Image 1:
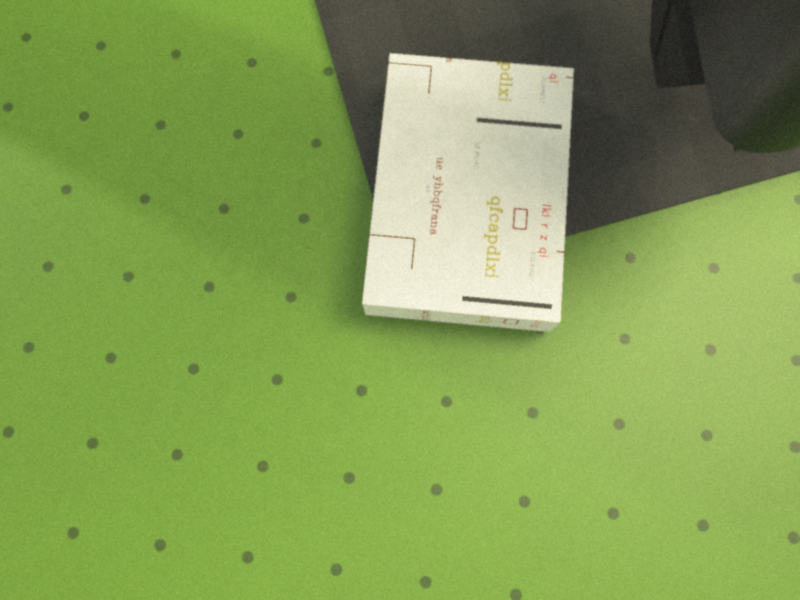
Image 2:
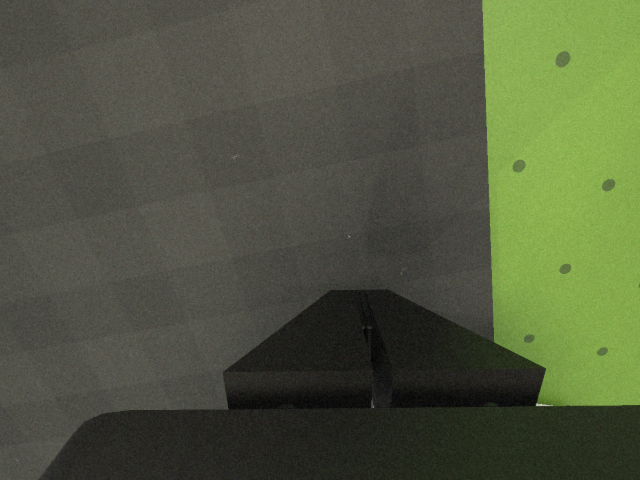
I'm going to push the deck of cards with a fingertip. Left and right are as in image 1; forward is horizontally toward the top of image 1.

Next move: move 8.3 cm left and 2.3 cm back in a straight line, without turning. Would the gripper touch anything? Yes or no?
Yes
